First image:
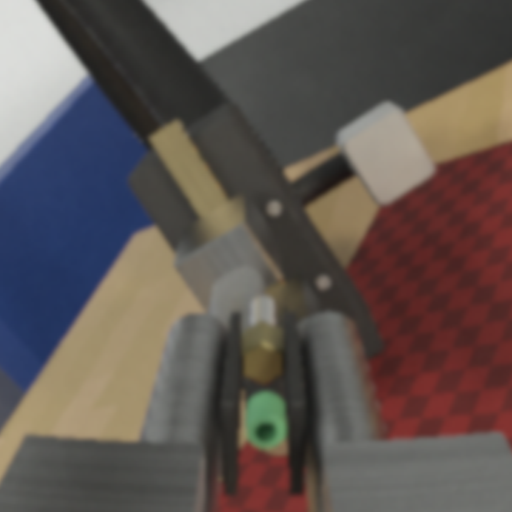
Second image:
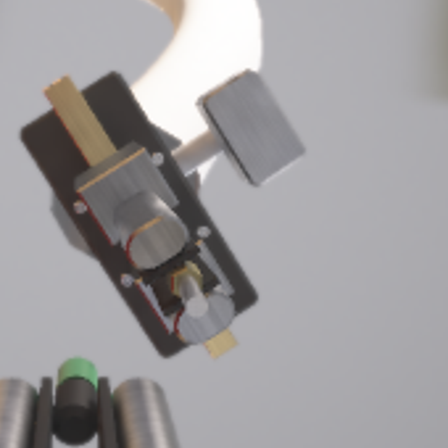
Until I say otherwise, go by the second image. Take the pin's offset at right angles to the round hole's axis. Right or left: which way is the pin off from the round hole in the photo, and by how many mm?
Right, 28.5 mm

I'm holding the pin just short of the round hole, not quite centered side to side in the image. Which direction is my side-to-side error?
Rightward.

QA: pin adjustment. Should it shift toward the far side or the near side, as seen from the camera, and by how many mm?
Far side, 11.2 mm

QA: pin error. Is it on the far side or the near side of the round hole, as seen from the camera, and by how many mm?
Near side, 11.2 mm

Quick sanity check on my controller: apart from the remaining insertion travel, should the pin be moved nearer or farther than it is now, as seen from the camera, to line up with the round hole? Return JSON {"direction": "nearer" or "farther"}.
{"direction": "farther"}
